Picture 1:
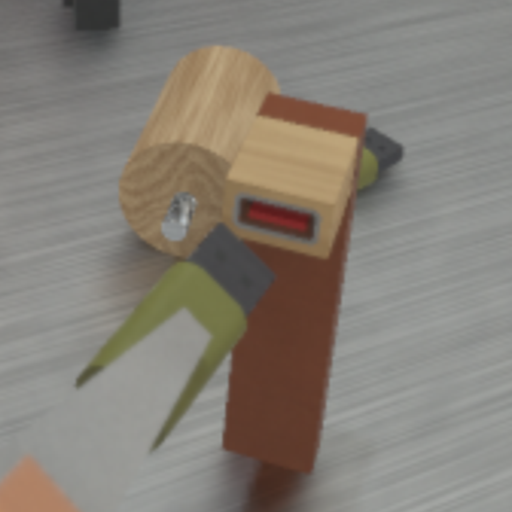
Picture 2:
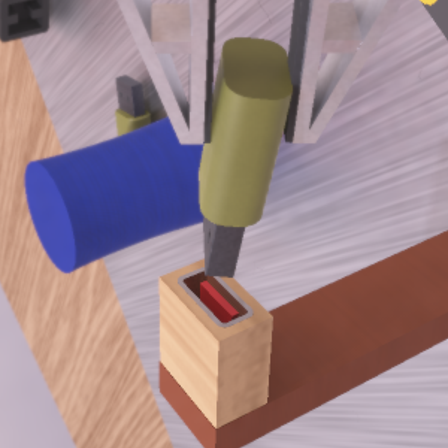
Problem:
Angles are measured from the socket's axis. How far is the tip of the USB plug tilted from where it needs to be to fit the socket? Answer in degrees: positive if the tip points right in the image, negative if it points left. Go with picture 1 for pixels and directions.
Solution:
+10°
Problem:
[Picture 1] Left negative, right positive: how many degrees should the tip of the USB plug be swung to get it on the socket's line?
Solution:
-10°
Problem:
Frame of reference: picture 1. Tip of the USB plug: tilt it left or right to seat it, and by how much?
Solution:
Left by 10°
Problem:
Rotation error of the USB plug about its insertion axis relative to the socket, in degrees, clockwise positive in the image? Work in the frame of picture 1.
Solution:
+31
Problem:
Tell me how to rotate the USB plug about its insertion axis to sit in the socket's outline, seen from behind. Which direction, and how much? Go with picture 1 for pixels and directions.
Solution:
Counterclockwise, 31 degrees
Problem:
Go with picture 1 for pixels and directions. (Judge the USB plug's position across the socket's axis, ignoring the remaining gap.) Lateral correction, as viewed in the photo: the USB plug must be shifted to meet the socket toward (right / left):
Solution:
Right
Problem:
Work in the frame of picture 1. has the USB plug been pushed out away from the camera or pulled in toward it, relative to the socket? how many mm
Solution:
pulled in toward the camera, 1 mm
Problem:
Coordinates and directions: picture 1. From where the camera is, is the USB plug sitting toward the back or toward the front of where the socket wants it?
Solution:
front
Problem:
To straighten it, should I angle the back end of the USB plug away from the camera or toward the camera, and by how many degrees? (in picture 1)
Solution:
Toward the camera, 4 degrees
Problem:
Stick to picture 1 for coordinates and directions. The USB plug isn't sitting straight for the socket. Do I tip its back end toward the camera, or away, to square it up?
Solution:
Toward
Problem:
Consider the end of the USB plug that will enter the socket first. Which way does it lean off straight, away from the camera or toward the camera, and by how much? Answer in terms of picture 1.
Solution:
Toward the camera, 4°
